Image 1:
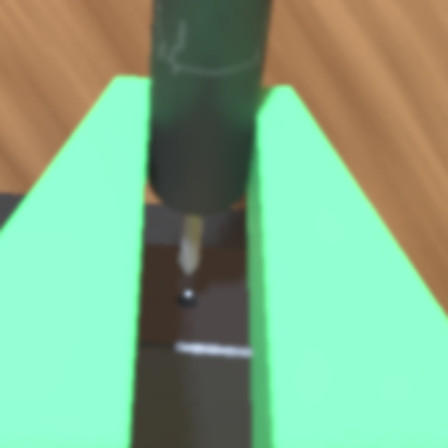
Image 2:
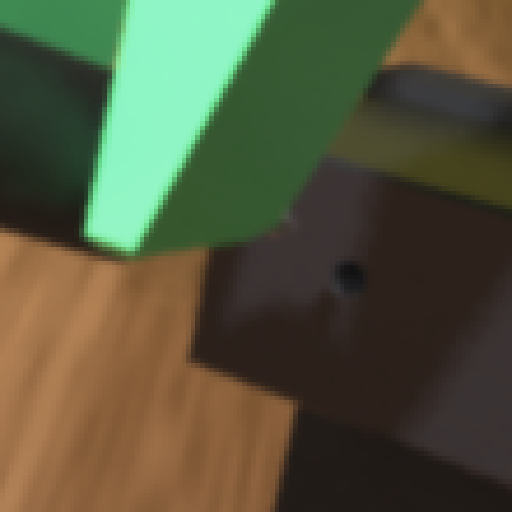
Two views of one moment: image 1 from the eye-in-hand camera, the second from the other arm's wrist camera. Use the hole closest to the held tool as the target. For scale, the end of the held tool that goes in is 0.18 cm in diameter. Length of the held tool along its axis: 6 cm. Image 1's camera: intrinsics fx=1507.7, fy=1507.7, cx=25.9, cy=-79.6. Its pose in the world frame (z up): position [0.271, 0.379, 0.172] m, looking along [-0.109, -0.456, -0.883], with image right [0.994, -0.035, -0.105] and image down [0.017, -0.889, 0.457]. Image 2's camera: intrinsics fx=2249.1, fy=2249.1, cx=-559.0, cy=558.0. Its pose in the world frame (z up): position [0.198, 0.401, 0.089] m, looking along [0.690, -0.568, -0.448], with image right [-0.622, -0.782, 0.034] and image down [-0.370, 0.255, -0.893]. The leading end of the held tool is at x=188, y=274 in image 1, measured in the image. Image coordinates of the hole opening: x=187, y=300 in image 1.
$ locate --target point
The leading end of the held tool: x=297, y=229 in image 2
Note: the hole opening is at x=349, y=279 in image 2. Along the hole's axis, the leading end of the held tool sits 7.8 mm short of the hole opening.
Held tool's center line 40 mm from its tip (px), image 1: x=208, y=39
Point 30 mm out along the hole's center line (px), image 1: x=203, y=75
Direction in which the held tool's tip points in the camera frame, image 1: [0.03, 0.69, 0.73]
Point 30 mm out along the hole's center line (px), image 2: x=52, y=365
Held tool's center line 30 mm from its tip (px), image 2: x=26, y=140
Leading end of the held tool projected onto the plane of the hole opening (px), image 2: x=369, y=210
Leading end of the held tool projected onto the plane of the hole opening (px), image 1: x=184, y=330

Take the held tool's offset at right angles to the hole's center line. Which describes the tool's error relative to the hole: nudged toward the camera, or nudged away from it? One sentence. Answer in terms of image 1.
It's nudged toward the camera.

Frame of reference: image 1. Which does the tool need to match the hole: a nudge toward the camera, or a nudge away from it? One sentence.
It needs a nudge away from the camera.

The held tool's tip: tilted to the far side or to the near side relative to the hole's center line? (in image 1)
Far side

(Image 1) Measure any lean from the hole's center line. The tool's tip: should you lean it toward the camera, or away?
toward
